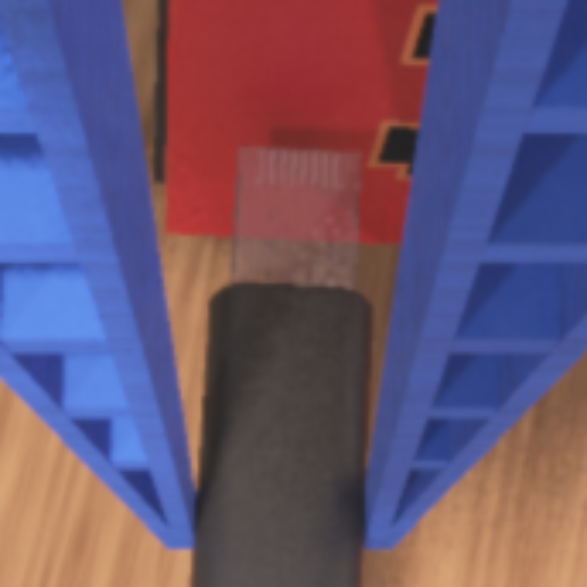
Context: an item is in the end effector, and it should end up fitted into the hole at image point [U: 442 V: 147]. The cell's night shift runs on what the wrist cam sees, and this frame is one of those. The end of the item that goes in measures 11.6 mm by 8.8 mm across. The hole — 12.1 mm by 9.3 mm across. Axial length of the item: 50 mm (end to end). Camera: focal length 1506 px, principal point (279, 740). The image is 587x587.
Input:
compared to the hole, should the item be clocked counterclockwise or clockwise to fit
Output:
clockwise

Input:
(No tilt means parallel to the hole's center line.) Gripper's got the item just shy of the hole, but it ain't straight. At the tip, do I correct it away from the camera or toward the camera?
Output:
Toward

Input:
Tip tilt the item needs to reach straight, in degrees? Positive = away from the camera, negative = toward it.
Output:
-3°

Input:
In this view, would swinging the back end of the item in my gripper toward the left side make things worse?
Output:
Yes

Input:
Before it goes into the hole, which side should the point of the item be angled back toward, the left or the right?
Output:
It should be angled back toward the left.

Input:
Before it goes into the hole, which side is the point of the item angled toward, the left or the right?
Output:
It's angled toward the right.

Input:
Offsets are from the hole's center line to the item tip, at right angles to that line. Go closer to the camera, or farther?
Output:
Farther.

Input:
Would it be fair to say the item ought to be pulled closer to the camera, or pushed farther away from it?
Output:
pushed

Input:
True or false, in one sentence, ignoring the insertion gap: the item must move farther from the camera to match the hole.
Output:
True, it must move farther from the camera.

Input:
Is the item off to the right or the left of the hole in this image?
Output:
The left

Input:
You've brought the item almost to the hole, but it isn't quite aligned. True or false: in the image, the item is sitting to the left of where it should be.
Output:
True
